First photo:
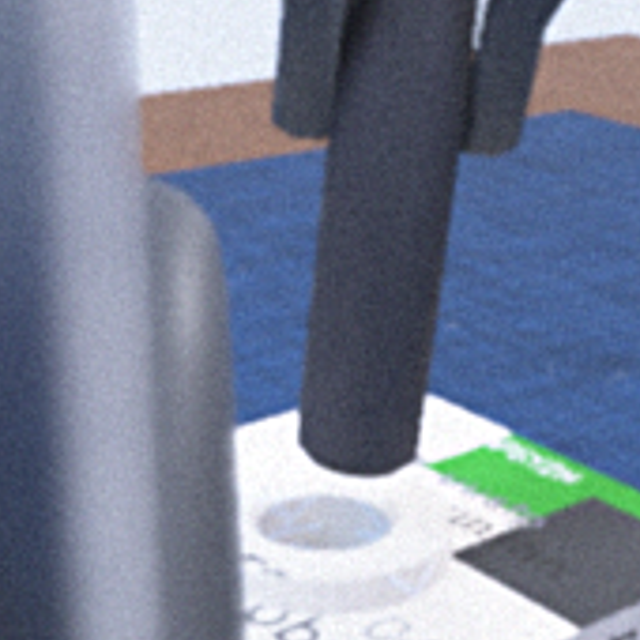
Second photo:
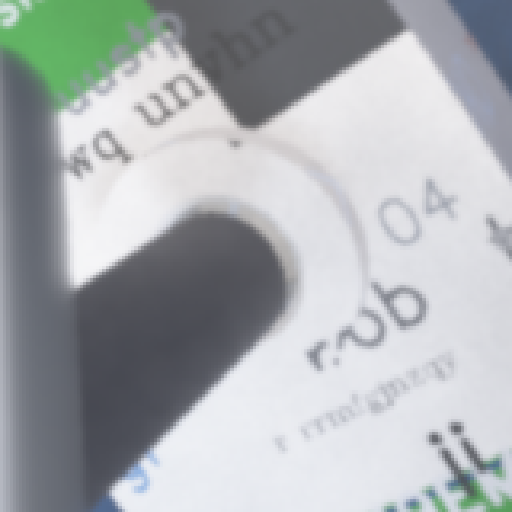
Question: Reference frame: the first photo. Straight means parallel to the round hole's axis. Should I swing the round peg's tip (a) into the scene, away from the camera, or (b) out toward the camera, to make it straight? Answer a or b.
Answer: a
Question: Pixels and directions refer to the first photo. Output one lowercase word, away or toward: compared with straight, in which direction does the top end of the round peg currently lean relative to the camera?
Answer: away
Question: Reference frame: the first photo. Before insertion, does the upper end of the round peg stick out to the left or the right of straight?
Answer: right
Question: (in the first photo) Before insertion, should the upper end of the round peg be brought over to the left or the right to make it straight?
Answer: left
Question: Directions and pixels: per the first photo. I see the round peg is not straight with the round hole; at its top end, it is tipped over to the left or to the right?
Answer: It is tipped to the right.
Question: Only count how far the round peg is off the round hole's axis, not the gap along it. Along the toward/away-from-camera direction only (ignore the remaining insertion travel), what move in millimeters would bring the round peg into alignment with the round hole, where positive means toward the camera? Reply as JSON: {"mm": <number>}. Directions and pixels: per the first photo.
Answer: {"mm": -3}
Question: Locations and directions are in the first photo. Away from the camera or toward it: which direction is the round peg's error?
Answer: Toward the camera.
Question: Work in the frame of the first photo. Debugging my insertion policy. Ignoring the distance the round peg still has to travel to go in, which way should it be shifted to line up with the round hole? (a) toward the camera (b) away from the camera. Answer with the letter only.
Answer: b
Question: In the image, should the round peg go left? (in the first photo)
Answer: Yes
